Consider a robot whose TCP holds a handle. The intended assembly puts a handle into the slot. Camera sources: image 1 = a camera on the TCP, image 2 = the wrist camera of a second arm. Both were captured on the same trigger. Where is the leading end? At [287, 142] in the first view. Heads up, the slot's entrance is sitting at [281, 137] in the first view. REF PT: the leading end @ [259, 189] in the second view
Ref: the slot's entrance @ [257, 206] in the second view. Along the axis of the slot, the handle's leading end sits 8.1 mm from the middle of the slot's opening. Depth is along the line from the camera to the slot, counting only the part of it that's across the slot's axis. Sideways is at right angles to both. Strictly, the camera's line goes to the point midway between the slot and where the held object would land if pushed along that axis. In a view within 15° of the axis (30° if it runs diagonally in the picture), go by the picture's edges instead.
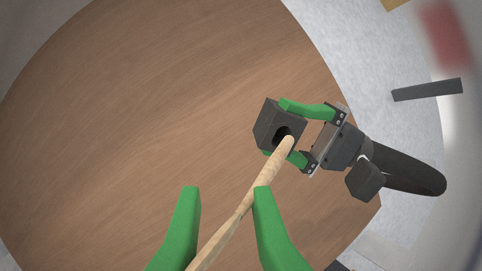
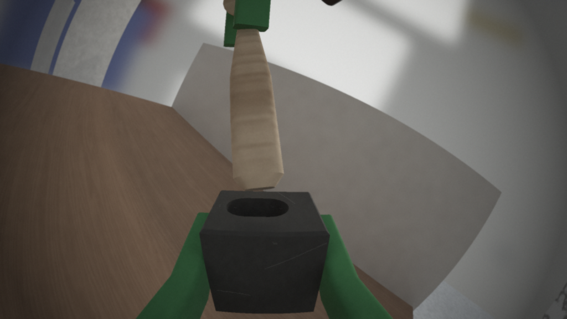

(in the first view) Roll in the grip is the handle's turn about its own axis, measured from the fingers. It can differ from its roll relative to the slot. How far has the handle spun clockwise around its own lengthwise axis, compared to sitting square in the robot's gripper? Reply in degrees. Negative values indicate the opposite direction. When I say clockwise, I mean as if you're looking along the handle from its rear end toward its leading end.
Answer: 21
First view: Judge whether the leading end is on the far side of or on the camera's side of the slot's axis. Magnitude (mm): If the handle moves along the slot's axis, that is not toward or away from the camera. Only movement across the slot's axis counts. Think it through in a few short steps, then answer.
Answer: The first view: leading end at [287, 142], slot at [281, 137]
The second view: leading end at [259, 189], slot at [257, 206]
Let g be the gap along the axis, d the offset away from the first view's camera, and s the offset to the right in the first view
s ≈ 2.5 mm
In the first view it looks 5.9 mm out along the axis: 0.52 g + 0.85 d - 0.01 s = 5.9
In the second view it looks 5.8 mm out along the axis: 0.89 g - 0.36 d - 0.27 s = 5.8
Solving: g = 8.1 mm, d = 2.0 mm
So: Far side, 2.0 mm
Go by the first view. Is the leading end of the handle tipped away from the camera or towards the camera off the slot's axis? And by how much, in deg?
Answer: Away, 22°
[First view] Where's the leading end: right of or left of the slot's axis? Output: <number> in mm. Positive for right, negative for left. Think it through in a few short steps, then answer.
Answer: Leading end at [287, 142], slot at [281, 137]
Gap along the axis ≈ 8.1 mm
Pushed straight in, it lands at [285, 137]
Its miss has a component of 2.9 px right
Scale that way ≈ 1.15 px/mm
Offset = 2.9 / 1.15 = 2.5 mm
So: 2.5
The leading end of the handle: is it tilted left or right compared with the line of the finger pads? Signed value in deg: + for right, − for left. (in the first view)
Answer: 31
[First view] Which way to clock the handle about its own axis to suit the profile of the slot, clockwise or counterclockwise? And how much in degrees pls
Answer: Counterclockwise, 1°
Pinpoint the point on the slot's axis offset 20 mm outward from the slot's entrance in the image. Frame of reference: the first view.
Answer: [288, 149]
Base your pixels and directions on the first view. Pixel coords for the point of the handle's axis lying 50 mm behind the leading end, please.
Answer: [268, 172]
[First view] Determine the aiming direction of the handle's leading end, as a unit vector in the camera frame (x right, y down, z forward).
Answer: [0.47, -0.33, 0.82]
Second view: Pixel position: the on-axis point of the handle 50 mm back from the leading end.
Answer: [249, 68]
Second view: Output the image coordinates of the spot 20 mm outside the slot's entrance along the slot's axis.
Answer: [257, 151]
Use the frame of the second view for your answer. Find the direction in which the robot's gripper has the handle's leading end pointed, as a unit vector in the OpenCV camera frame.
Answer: [0.12, 0.96, -0.27]
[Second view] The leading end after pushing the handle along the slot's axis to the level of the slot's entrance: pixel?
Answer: [259, 210]
